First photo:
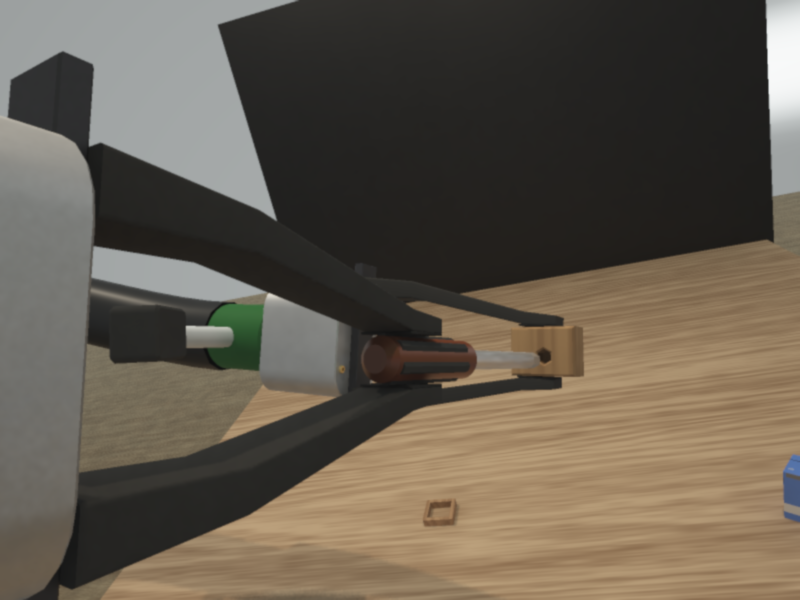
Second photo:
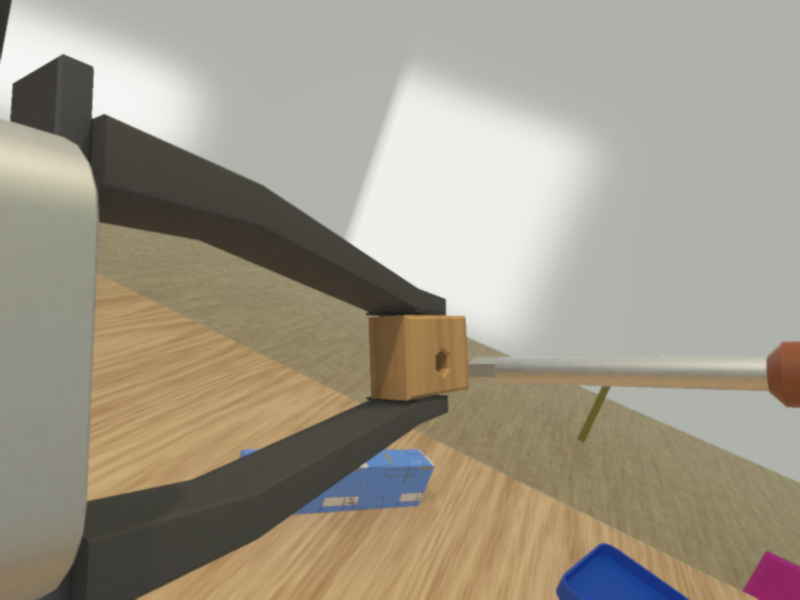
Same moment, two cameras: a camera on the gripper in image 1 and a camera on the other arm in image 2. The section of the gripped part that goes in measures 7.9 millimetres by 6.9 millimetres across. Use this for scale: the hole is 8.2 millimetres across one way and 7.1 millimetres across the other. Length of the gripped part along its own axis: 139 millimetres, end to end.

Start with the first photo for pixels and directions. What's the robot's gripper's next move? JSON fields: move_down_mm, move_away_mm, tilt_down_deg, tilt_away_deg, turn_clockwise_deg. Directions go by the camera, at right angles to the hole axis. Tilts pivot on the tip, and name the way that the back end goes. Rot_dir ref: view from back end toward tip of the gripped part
{"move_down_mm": -2.0, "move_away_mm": -1.1, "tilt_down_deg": 0, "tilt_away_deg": 0, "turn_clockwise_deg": 0}
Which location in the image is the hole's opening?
(543, 356)
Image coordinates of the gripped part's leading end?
(533, 360)
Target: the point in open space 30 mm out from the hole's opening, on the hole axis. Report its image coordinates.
(522, 356)
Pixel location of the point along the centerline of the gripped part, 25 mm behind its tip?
(515, 360)
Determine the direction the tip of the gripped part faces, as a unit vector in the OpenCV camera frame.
[0.55, 0.09, 0.83]
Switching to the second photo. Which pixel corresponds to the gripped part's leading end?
(473, 369)
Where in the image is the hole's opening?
(443, 362)
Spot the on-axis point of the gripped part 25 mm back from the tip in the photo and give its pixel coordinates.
(547, 370)
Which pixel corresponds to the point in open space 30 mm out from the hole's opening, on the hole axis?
(526, 363)
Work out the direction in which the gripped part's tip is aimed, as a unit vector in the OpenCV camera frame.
[-0.78, 0.06, 0.62]
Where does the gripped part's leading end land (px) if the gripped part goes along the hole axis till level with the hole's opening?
(441, 369)
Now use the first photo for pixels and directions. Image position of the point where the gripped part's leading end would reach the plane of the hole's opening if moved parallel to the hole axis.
(541, 360)
